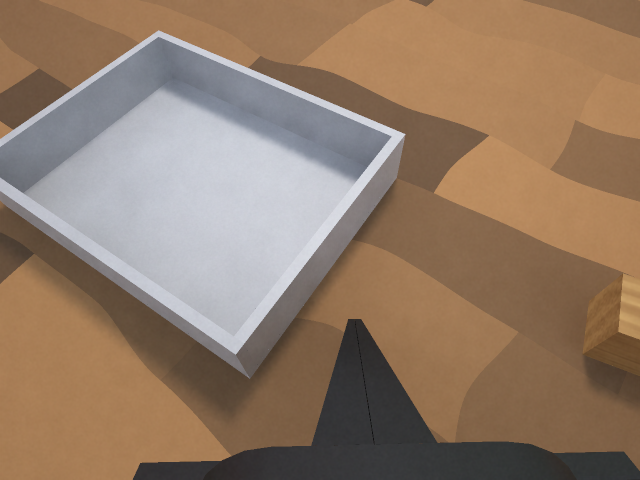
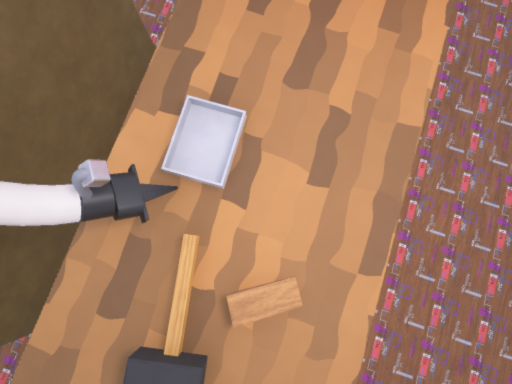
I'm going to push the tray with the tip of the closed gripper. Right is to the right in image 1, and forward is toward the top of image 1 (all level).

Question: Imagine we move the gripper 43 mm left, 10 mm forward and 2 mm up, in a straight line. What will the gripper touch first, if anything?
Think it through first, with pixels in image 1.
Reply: Path of the gripper's tip: (354, 324) to (229, 296)
Height above the table: 11 mm to 13 mm
After 22 mm, a finger hits the tray at (285, 306).
Answer: The tray
